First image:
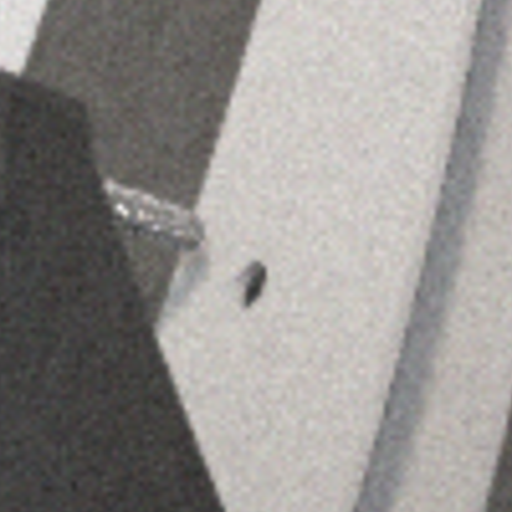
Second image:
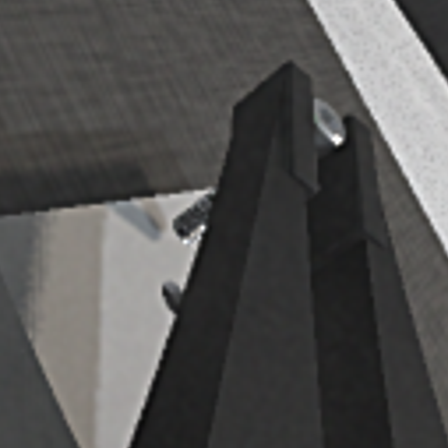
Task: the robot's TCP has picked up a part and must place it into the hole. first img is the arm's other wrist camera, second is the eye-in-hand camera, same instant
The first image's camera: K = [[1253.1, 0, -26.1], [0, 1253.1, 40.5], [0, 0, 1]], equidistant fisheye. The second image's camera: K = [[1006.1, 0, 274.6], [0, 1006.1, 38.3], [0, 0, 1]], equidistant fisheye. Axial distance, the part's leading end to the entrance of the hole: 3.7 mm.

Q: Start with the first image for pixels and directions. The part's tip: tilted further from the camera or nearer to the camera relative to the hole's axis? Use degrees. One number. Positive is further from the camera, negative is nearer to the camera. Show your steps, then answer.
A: If it were straight, the part would be seen about 60° from end-on
It's seen about 65° from end-on
Its tail end leans 65 - 60 = 5° further from the camera, so its tip points nearer to the camera
So: -5
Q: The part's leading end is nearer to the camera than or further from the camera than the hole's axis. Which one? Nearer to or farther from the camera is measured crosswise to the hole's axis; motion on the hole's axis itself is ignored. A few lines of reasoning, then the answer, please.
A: The first image: tip at [197, 236], hole at [248, 285]
The second image: tip at [183, 232], hole at [175, 298]
Let g be the gap along the axis, d the offset away from the first image's camera, and s the offset downward in the first image
s ≈ -2.7 mm
In the first image it looks 9.9 mm out along the axis: 0.84 g + 0.55 d + 0.01 s = 9.9
In the second image it looks -10.3 mm across the axis (down is positive): -0.91 d - 0.42 s = -10.3
Solving: g = 3.6 mm, d = 12.6 mm
So: further
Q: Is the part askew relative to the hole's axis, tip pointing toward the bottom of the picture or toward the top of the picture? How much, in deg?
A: 7° up
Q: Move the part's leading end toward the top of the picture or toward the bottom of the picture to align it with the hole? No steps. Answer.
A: down
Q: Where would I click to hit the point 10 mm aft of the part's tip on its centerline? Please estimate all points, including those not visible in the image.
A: [138, 213]
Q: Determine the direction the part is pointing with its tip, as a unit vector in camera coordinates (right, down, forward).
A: [0.90, 0.37, 0.21]
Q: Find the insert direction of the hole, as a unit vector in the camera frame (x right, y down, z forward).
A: [0.83, 0.48, 0.29]
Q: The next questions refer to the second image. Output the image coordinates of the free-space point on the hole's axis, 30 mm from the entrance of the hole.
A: [315, 226]
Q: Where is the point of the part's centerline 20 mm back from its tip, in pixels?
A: [260, 172]
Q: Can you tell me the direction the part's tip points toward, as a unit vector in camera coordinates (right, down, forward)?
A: [-0.71, 0.61, 0.35]
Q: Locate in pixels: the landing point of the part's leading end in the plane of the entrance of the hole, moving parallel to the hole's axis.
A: [168, 240]
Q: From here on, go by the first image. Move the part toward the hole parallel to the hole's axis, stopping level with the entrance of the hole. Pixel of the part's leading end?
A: [216, 246]
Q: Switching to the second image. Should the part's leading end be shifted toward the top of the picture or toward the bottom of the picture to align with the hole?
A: down
